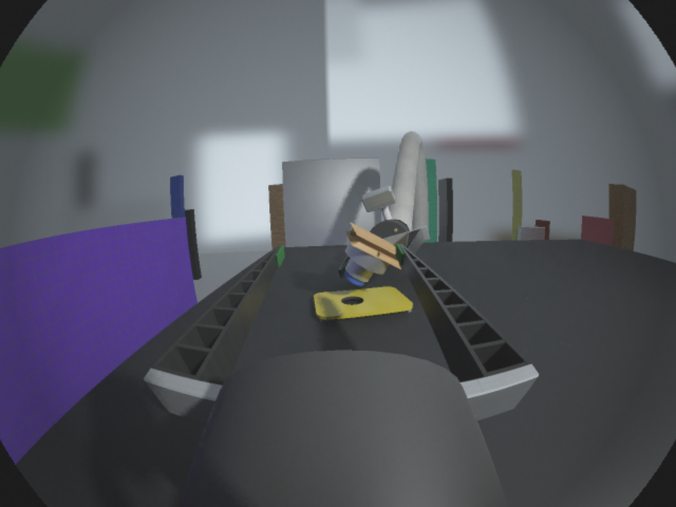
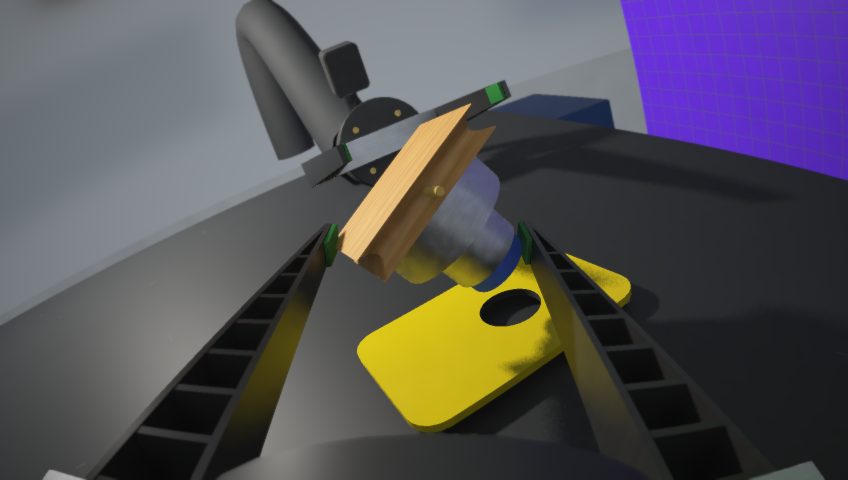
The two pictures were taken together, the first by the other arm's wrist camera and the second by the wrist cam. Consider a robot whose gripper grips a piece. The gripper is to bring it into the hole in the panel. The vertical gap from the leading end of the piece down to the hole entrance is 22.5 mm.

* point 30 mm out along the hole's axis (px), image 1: [352, 273]
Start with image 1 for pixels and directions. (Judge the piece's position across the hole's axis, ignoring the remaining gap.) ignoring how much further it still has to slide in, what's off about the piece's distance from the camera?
it's too far
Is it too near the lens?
No
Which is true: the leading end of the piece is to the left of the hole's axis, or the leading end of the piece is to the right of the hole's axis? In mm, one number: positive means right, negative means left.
+1.6
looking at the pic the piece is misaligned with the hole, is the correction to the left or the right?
to the left
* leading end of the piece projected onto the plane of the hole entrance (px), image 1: [354, 298]
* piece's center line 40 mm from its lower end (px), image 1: [372, 248]
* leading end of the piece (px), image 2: [498, 265]
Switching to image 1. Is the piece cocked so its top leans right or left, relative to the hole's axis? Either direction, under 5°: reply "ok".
right
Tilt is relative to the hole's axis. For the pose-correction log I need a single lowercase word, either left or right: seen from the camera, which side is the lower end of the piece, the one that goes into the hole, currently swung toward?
left
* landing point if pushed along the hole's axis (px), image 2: [511, 314]
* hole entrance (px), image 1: [352, 300]
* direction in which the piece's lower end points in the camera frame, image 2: [0.75, 0.58, 0.32]
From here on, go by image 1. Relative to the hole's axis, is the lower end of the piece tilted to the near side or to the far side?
far side
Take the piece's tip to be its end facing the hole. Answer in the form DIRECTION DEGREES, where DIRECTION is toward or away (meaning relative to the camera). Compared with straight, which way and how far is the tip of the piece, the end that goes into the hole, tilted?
away 7
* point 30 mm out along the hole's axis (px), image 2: [492, 240]
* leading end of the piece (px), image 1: [353, 279]
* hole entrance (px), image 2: [510, 306]
